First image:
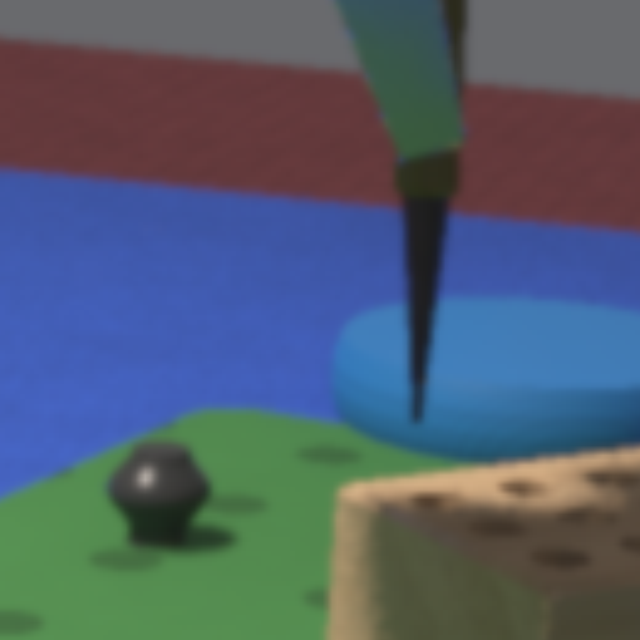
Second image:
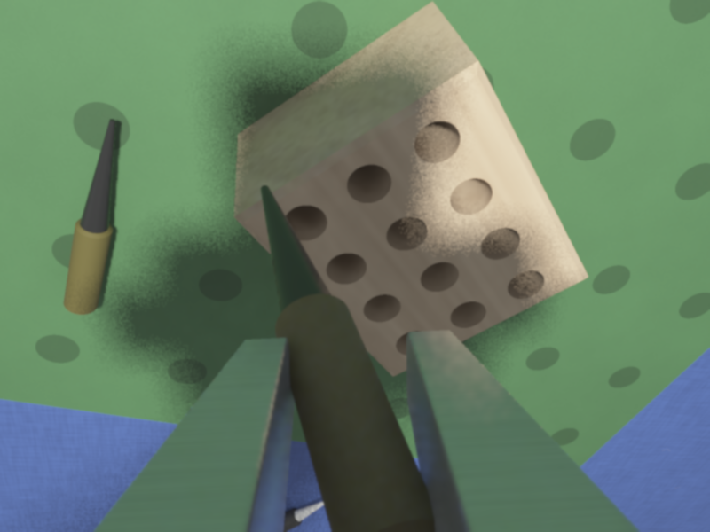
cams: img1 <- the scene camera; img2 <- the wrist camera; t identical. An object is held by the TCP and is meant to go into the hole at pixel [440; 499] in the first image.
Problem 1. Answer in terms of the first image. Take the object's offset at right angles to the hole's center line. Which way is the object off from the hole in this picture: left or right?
left

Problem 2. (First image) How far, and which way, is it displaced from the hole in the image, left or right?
5.0 mm left

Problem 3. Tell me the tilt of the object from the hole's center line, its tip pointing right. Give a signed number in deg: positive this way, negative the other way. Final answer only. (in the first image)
1

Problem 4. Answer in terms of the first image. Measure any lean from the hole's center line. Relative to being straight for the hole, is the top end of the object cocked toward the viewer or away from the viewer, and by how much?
Away from the viewer, 10°

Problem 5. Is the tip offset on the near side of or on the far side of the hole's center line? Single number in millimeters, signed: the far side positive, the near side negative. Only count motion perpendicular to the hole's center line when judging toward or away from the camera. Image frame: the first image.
-40.8

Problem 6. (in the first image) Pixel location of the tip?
(416, 422)

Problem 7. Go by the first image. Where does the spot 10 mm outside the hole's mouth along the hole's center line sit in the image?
(443, 446)

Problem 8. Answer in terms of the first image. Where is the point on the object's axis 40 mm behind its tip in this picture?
(426, 186)

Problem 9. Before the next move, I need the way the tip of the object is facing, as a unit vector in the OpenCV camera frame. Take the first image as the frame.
[-0.04, 1.00, -0.06]

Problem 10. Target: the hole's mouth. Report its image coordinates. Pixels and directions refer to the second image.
(437, 142)

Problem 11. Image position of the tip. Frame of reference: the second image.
(264, 189)

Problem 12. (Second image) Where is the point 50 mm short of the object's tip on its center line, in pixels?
(332, 377)

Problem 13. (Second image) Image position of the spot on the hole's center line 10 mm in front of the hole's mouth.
(447, 163)

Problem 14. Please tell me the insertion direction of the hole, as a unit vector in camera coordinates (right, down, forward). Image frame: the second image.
[-0.13, -0.63, 0.77]

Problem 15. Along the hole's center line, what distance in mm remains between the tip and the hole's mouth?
24.7 mm

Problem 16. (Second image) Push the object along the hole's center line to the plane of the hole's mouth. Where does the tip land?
(263, 130)

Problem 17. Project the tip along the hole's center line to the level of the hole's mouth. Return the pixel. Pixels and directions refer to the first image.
(407, 564)
